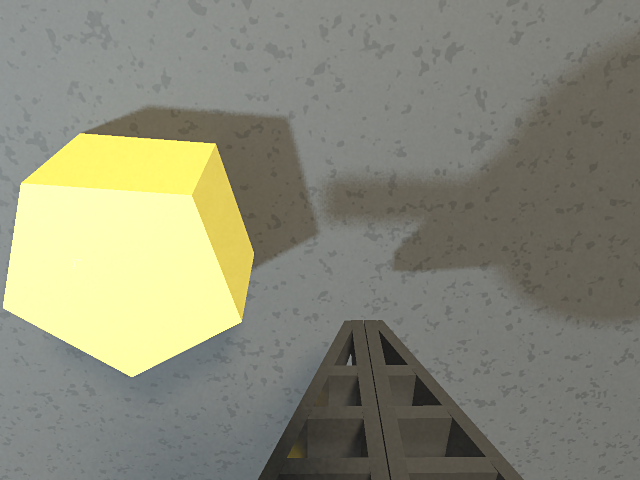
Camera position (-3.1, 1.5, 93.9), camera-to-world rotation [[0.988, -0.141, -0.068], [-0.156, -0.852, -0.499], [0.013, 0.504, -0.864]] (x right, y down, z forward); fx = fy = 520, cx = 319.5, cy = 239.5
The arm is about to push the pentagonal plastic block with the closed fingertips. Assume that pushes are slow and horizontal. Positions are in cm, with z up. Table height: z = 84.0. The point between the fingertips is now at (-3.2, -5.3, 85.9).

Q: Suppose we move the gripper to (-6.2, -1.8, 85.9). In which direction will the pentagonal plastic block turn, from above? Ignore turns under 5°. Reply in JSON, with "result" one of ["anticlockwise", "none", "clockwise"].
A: {"result": "anticlockwise"}
